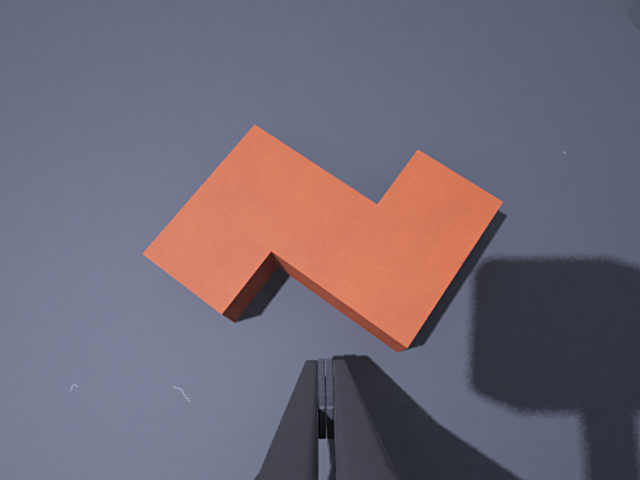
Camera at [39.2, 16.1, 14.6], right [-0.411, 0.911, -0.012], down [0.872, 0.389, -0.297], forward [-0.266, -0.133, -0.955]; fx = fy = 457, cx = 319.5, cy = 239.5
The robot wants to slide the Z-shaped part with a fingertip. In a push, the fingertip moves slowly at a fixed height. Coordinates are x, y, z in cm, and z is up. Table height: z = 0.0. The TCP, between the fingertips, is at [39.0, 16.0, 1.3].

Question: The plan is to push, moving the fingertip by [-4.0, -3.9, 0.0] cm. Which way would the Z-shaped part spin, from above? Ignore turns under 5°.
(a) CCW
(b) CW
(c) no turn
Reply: b
